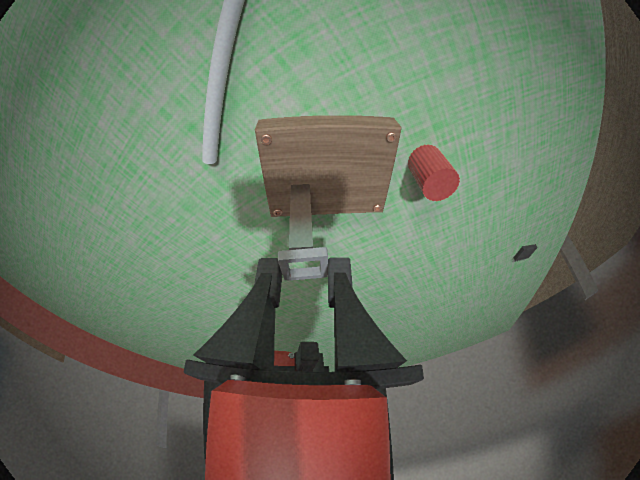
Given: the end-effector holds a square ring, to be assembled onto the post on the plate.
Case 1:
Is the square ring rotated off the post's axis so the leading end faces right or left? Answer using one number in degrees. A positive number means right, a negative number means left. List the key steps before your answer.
Leading end at (303, 260)
10 mm back along its center line: (305, 280)
If it were straight, that would be at (304, 279)
The difference has a component of 0.8 px right
At about 2.32 px/mm, that's 0.8 / 2.32 = 0.3 mm
Its rear end leans asin(0.3 / 10) = 2° that way, so its leading end points left
Final answer: -2
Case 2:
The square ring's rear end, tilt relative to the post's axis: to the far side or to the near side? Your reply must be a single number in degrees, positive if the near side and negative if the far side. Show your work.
If it were straight, the square ring would be seen about 55° from end-on
It's seen about 61° from end-on
Its rear end leans 61 - 55 = 6° to the far side, so its leading end points to the near side
Final answer: -6
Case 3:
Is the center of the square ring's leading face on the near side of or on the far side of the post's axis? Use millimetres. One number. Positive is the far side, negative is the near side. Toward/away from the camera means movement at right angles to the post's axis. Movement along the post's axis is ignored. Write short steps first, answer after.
Leading end at (303, 260), post at (301, 254)
Gap along the axis ≈ 2.7 mm
Pushed straight on, it lands at (303, 255)
Its miss has a component of 1.4 px to the far side
Scale that way ≈ 1.29 px/mm
Offset = 1.4 / 1.29 = 1.1 mm
Final answer: +1.1
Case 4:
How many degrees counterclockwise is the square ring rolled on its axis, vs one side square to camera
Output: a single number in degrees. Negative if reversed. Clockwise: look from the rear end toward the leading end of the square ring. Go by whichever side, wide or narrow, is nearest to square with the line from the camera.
+2
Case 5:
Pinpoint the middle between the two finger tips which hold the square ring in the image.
(304, 264)
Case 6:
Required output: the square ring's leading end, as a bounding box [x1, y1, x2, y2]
[277, 246, 327, 272]
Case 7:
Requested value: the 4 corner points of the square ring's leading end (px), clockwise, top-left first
(277, 250), (327, 246), (326, 268), (284, 272)
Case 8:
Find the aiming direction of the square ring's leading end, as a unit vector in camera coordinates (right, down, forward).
[-0.09, -0.83, 0.55]
